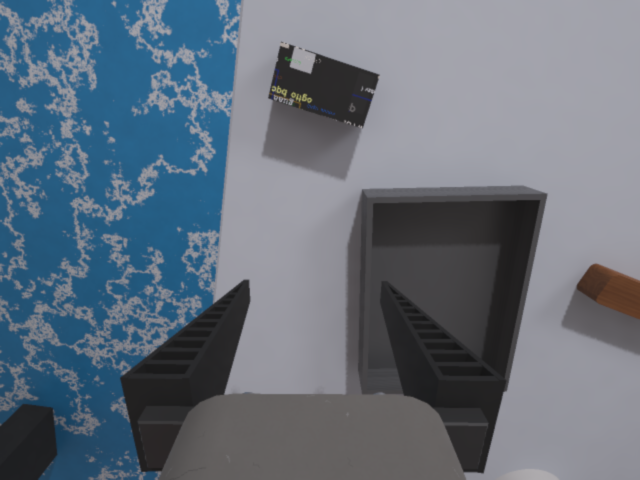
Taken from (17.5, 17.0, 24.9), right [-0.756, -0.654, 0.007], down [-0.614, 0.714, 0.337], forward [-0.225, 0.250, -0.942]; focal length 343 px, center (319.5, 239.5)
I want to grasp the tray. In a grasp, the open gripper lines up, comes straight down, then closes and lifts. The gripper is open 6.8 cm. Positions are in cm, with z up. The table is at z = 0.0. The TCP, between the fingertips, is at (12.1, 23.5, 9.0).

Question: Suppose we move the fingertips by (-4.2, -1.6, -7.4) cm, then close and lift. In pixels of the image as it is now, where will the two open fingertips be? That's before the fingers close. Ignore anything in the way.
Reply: (327, 260) and (419, 261)

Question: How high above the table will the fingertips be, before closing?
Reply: 1.6 cm

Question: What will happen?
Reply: It's held firmly, and lifts cleanly.

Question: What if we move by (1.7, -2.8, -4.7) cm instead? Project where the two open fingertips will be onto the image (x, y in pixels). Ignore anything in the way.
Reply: (269, 206) and (379, 208)

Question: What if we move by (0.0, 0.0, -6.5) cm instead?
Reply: (267, 246) and (364, 247)

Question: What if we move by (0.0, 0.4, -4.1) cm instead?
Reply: (258, 264) and (365, 265)

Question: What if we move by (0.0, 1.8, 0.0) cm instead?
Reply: (229, 312) and (357, 313)
